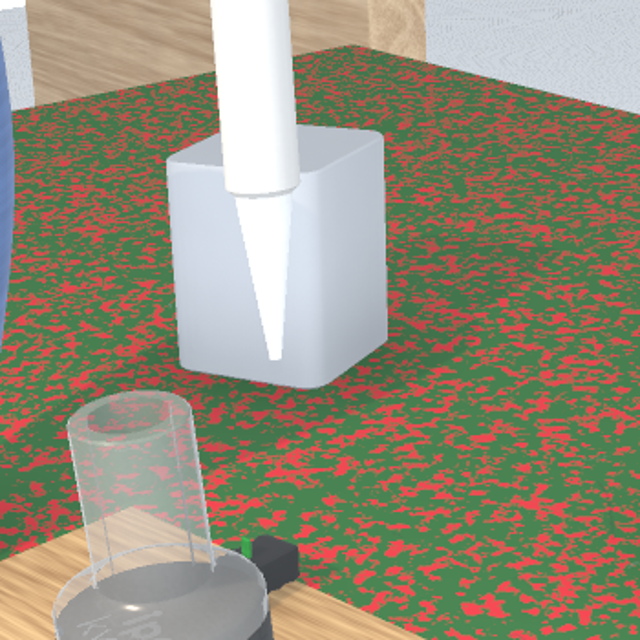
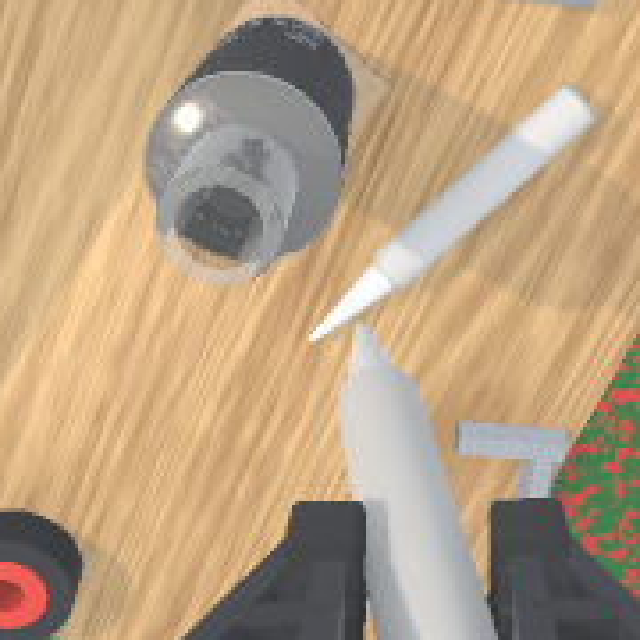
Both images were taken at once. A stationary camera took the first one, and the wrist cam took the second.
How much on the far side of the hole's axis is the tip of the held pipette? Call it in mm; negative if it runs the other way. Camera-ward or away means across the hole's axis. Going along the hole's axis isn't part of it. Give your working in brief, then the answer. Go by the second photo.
The second photo: tip at [360, 327], hole at [219, 228]
The first photo: tip at [275, 358], hole at [128, 415]
Let g be the gap along the axis, d the offset away from the second photo's camera, and s the offset to the right in the second photo
s ≈ 23.3 mm
In the second photo it looks 5.0 mm out along the axis: 0.33 g + 0.93 d - 0.19 s = 5.0
In the first photo it looks 4.9 mm out along the axis: 0.92 g - 0.28 d + 0.29 s = 4.9
Solving: g = 1.0 mm, d = 9.8 mm
Answer: 9.8

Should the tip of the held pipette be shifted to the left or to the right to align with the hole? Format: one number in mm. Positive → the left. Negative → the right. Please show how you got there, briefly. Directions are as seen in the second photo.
Tip at [360, 327], hole at [219, 228]
Gap along the axis ≈ 1.0 mm
Pushed straight in, it lands at [360, 325]
Its miss has a component of 159.2 px to the right
Scale that way ≈ 6.82 px/mm
Offset = 159.2 / 6.82 = 23.3 mm
Answer: 23.3

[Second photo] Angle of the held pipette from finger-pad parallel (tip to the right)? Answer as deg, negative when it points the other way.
-8

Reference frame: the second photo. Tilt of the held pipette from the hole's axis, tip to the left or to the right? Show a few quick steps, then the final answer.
Tip at [360, 327]
50 mm back along its center line: [400, 492]
If it were straight, that would be at [349, 494]
The difference has a component of 48.6 px to the right
At about 8.8 px/mm, that's 48.6 / 8.8 = 5.5 mm
Its tail end leans asin(5.5 / 50) = 6° that way, so its tip points to the left
Answer: left
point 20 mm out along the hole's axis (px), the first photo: [107, 288]
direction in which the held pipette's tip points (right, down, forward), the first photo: [0.10, 0.94, 0.33]
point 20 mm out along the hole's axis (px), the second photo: [198, 274]
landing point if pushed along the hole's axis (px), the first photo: [276, 364]

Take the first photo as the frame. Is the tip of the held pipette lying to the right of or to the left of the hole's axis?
right

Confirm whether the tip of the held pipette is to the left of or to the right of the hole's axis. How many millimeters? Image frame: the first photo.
right, 22.9 mm
